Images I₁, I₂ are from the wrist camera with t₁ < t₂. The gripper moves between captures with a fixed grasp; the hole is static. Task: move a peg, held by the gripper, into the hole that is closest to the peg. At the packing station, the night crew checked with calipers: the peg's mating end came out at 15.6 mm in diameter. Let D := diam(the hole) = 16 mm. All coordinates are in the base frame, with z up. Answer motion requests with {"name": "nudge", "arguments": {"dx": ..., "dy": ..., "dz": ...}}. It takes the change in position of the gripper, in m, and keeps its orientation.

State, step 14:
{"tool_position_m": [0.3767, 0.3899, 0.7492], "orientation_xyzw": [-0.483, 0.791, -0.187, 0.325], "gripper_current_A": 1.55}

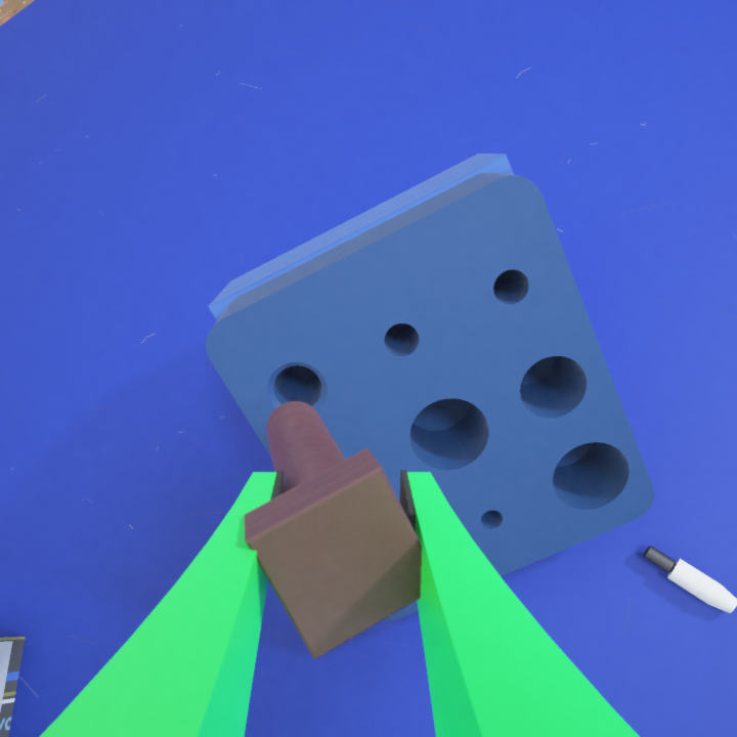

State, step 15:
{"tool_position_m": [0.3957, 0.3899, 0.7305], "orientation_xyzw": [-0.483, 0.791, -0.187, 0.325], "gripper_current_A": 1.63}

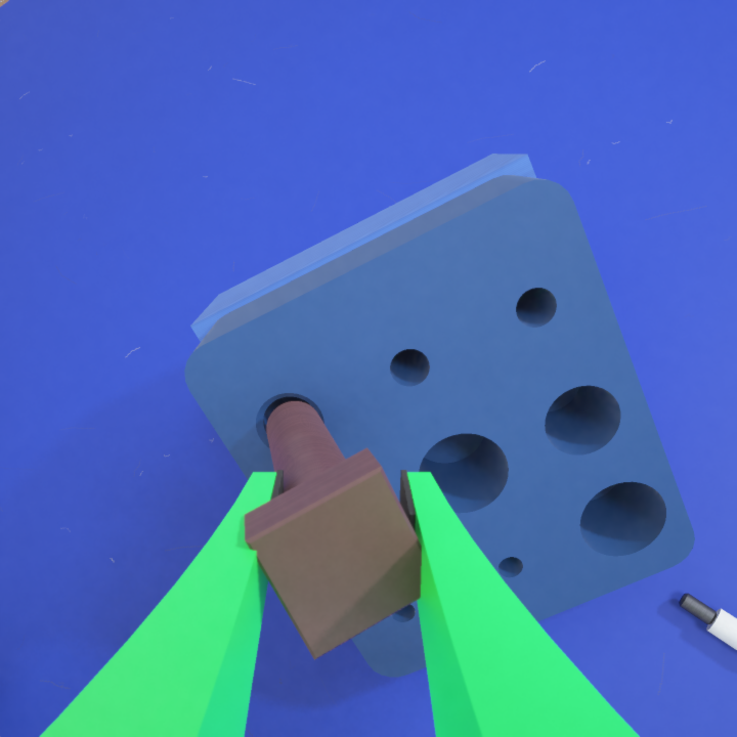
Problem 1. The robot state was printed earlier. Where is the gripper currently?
[0.3957, 0.3899, 0.7305]
